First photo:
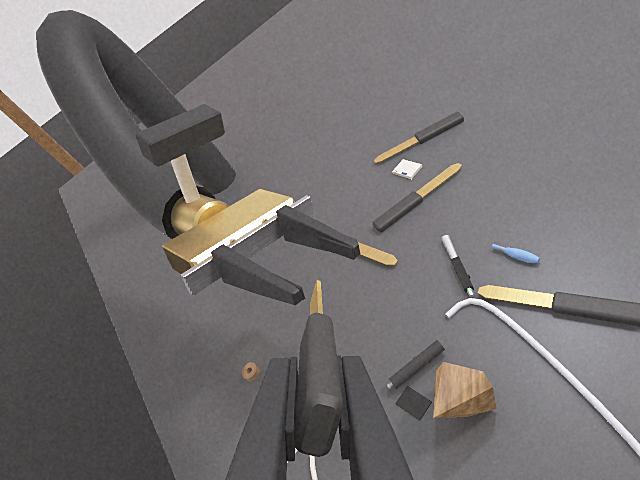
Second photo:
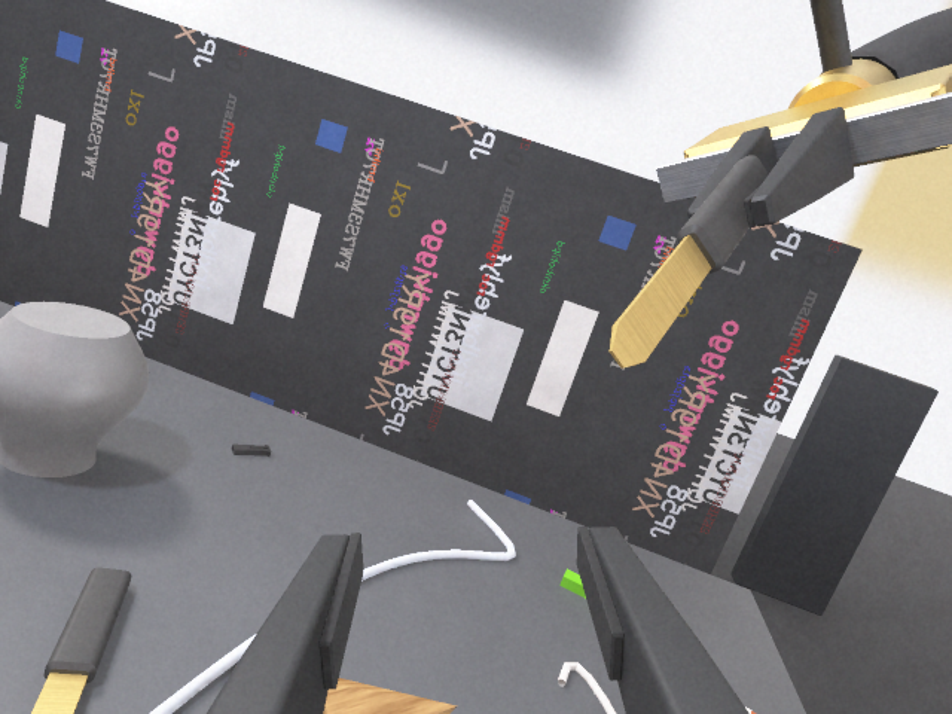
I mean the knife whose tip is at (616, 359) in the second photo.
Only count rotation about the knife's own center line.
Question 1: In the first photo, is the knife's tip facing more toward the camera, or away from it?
Away

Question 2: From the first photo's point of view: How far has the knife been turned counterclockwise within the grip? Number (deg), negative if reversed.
-17
